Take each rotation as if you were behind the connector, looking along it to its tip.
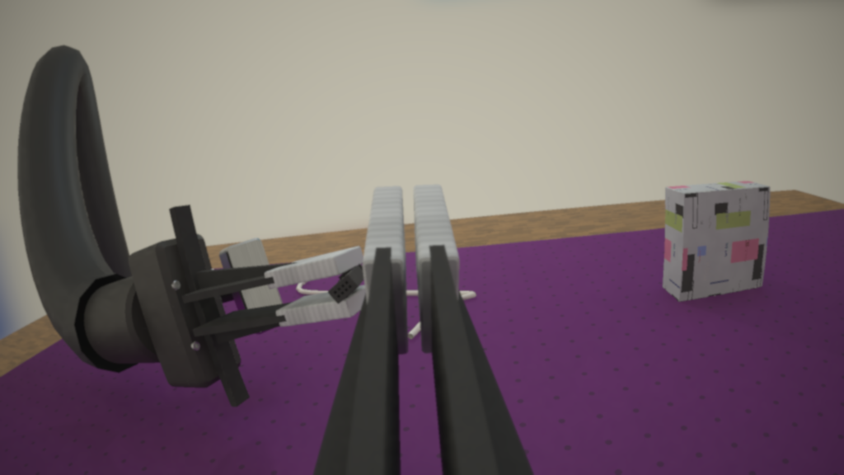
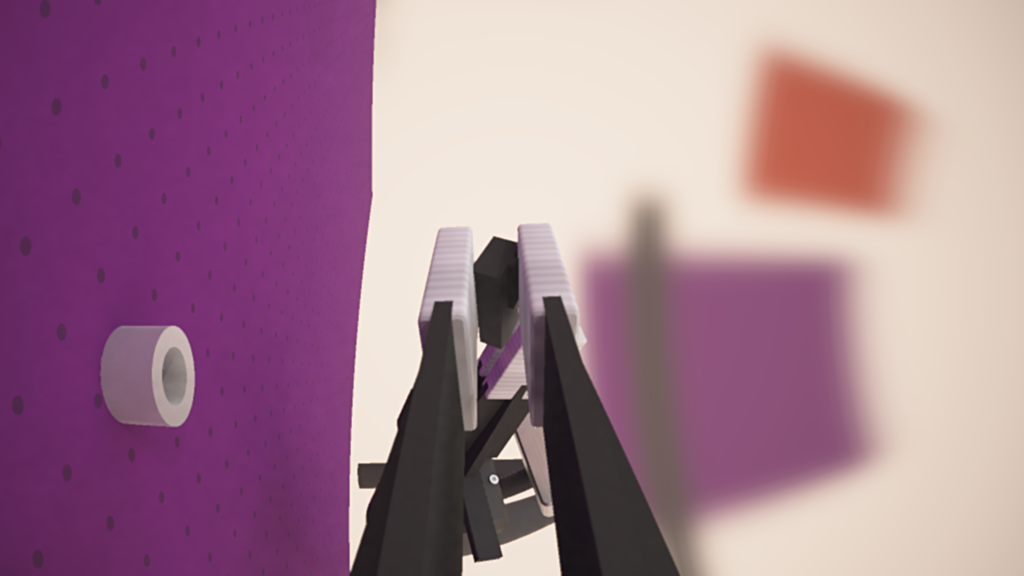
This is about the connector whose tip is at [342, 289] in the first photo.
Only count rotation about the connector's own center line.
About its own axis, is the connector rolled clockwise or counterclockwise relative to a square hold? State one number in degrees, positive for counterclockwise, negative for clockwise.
-26.1

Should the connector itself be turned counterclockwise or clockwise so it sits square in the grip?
Counterclockwise
